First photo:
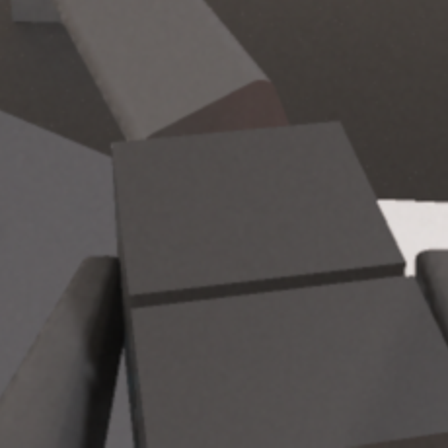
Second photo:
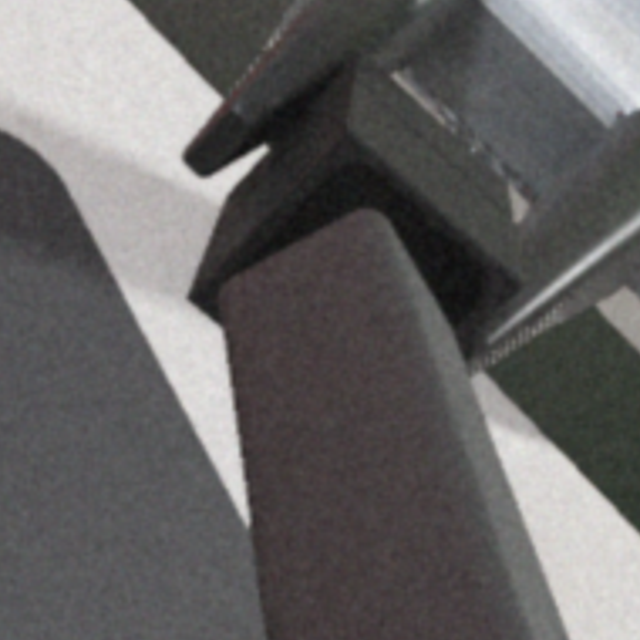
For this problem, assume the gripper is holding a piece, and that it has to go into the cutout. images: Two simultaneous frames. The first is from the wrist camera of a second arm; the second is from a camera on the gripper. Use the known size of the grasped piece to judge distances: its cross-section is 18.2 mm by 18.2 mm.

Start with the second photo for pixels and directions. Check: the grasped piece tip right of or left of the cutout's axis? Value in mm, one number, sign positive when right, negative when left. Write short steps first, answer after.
Tip at (337, 319), cutout at (356, 293)
Gap along the axis ≈ 12.7 mm
Pushed straight in, it lands at (342, 282)
Its miss has a component of 14.8 px left
Scale that way ≈ 9.72 px/mm
Offset = 14.8 / 9.72 = 1.5 mm
Answer: -1.5

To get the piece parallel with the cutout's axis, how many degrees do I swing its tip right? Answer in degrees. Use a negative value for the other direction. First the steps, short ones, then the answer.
Tip at (337, 319)
50 mm back along its center line: (412, 598)
If it were straight, that would be at (309, 527)
The difference has a component of 111.5 px right
At about 13.58 px/mm, that's 111.5 / 13.58 = 8.2 mm
Its back end leans asin(8.2 / 50) = 9° that way, so its tip points left
Answer: 9

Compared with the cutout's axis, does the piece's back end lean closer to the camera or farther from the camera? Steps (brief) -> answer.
Tip at (337, 319)
50 mm back along its center line: (412, 598)
If it were straight, that would be at (309, 527)
The difference has a component of 65.5 px farther from the camera
At about 12.4 px/mm, that's 65.5 / 12.4 = 5.3 mm
Its back end leans asin(5.3 / 50) = 6° that way, so its tip points closer to the camera
Answer: Farther

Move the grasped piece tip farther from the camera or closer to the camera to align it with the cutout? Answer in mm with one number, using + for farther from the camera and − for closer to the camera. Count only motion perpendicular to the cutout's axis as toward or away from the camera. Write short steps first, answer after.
The second photo: tip at (337, 319), cutout at (356, 293)
The first photo: tip at (226, 163), cutout at (227, 225)
Let g be the gap along the axis, d the offset away from the second photo's camera, and s the offset to the right in the second photo
s ≈ -1.5 mm
In the second photo it looks 2.7 mm out along the axis: 0.29 g + 0.96 d + 0.01 s = 2.7
In the first photo it looks 7.2 mm out along the axis: 0.6 g - 0.55 d + 0.59 s = 7.2
Solving: g = 12.6 mm, d = -1.0 mm
Answer: 1.0

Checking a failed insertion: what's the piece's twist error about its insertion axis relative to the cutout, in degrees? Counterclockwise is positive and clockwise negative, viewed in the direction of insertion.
-19°
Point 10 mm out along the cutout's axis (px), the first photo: (215, 176)
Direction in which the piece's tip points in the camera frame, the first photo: [0.39, 0.38, -0.84]
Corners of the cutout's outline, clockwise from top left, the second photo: (348, 154), (497, 287), (363, 425), (213, 299)
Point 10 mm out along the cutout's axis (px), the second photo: (352, 322)
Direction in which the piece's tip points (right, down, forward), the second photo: [-0.20, -0.42, 0.88]
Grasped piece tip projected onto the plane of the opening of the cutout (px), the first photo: (243, 223)
